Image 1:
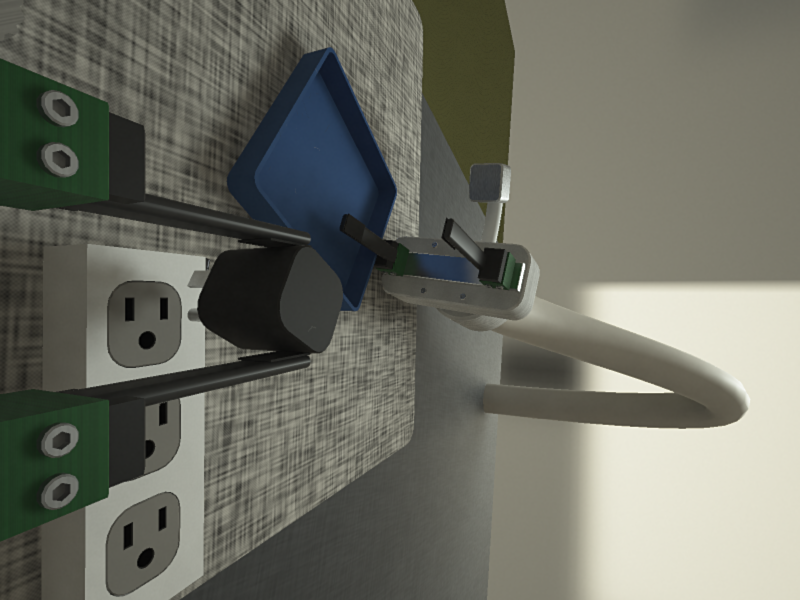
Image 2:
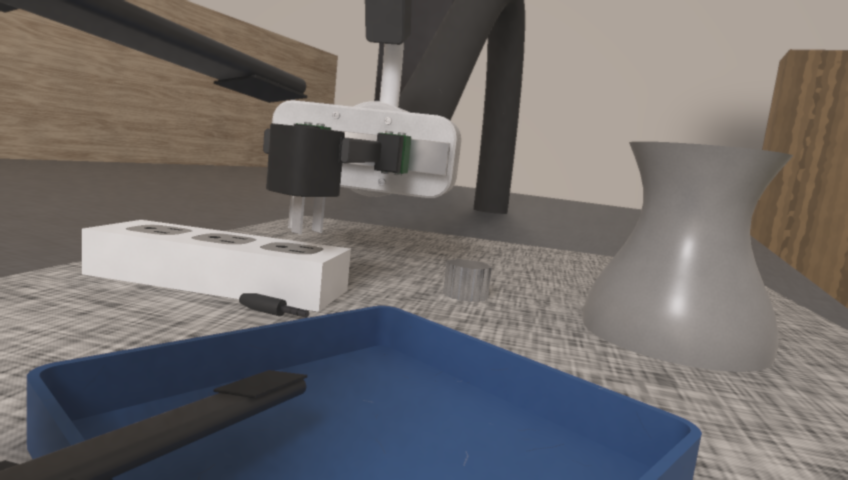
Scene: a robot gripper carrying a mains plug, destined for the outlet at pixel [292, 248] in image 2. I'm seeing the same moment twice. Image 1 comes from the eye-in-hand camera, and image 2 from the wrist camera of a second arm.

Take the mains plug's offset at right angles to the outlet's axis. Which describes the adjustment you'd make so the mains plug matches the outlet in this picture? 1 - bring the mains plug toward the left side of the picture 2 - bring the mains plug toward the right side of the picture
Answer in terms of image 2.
1
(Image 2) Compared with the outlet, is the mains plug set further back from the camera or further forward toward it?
Further forward
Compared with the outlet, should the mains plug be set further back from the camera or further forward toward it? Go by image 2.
Further back
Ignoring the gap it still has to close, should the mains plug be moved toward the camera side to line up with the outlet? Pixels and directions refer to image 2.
No
